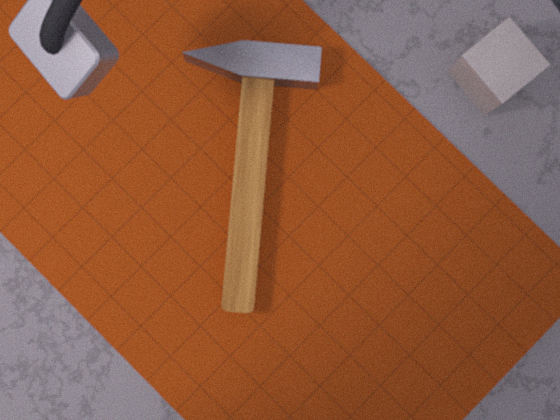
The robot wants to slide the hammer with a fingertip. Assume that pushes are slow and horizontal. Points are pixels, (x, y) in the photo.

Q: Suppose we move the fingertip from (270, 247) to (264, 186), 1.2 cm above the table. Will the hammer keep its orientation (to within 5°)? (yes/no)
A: yes
